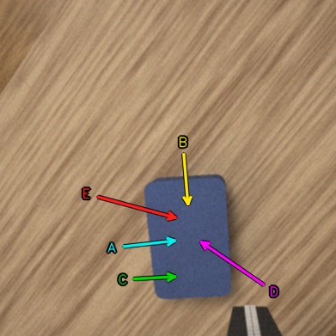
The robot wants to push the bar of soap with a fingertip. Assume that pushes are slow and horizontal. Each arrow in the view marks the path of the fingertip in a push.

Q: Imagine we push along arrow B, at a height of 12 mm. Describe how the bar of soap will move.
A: It slides along with almost no turn.
